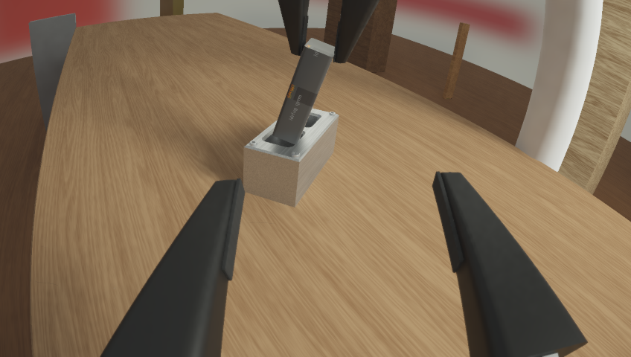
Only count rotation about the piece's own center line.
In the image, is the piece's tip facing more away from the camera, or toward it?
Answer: Away
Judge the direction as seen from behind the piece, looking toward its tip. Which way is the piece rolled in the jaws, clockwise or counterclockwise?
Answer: Counterclockwise
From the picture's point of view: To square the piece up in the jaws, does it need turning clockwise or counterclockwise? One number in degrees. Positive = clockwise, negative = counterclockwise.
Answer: 11
